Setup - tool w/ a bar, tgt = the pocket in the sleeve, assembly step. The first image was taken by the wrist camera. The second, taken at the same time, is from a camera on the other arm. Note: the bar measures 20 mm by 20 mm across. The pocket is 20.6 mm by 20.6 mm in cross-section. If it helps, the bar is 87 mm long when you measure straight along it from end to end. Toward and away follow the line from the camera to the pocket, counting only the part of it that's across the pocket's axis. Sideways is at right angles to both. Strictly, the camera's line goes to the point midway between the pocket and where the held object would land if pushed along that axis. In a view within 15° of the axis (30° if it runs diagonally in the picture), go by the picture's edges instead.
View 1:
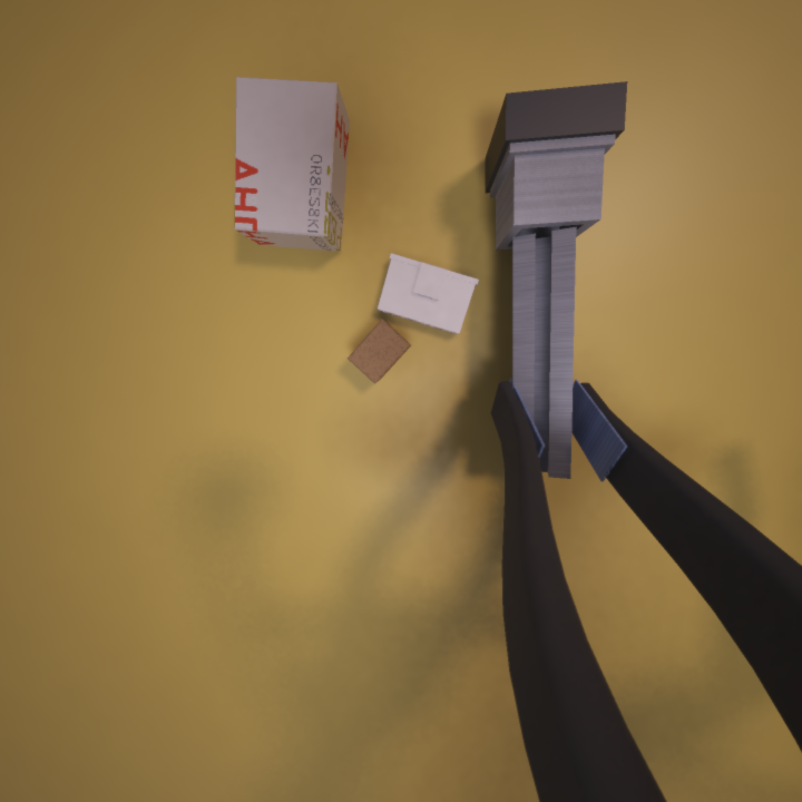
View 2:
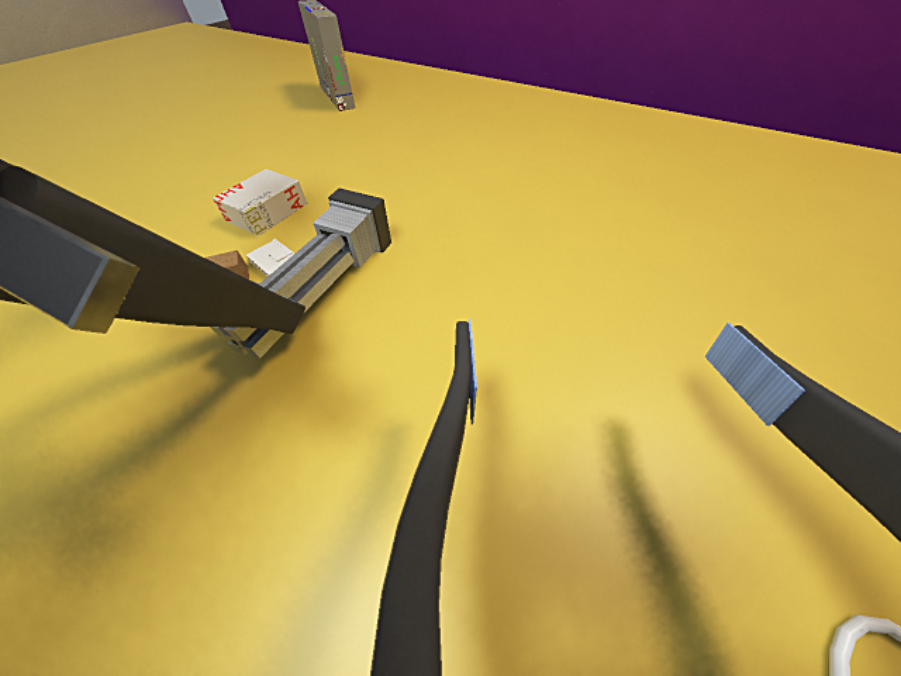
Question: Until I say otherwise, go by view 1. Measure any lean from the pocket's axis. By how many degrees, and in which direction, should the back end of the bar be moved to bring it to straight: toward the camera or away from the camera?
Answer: 2°, away from the camera
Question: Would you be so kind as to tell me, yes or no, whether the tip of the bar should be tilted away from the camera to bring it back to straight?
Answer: No
